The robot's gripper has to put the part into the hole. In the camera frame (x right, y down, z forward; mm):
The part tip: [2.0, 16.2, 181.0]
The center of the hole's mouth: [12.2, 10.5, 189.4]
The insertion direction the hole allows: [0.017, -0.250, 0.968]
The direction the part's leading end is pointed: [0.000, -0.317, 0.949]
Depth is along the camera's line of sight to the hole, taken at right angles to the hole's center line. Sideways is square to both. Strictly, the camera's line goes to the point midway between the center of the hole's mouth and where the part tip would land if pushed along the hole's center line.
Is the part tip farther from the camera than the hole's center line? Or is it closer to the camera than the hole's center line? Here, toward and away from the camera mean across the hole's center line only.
Farther
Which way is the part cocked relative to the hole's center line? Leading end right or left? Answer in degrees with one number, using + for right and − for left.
-1
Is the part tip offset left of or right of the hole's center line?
Left
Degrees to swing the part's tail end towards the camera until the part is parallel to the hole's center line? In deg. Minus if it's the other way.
4
